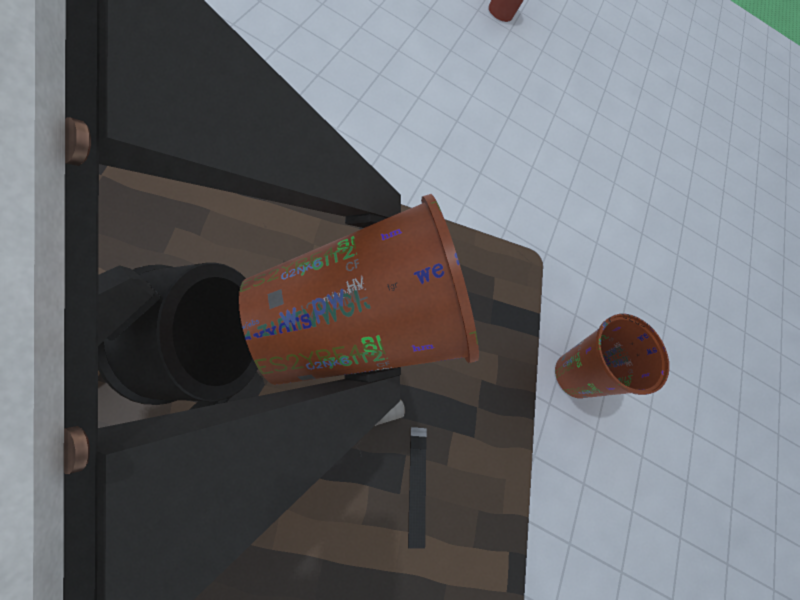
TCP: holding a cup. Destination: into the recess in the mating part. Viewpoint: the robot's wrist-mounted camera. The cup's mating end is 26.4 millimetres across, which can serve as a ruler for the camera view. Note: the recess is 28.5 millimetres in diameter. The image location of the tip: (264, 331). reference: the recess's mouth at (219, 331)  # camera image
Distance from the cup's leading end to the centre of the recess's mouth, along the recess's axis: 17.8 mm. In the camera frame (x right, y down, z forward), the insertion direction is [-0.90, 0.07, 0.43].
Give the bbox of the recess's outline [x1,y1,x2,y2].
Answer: [172, 277, 258, 386]
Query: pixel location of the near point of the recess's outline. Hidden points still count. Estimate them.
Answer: (172, 333)
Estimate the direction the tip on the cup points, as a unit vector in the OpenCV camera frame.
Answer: [-0.96, 0.27, 0.02]
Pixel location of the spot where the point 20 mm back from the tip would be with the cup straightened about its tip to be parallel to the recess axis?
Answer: (333, 327)
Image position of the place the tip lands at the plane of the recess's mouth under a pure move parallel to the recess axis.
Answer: (210, 333)
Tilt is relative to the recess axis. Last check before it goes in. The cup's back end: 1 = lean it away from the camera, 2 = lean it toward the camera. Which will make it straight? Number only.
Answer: 2
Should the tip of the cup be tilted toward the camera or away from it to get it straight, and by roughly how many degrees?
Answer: Away from the camera, 24°
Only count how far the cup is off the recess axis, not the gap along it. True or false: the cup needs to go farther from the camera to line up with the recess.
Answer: True
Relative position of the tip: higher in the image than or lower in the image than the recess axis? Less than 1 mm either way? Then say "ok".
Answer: ok
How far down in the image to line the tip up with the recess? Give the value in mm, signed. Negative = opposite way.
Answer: -0.6
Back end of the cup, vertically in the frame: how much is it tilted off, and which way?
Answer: 13°, up
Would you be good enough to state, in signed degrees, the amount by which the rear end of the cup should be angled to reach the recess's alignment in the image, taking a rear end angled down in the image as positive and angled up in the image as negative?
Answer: +13°
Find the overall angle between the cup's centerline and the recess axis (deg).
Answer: 27 degrees
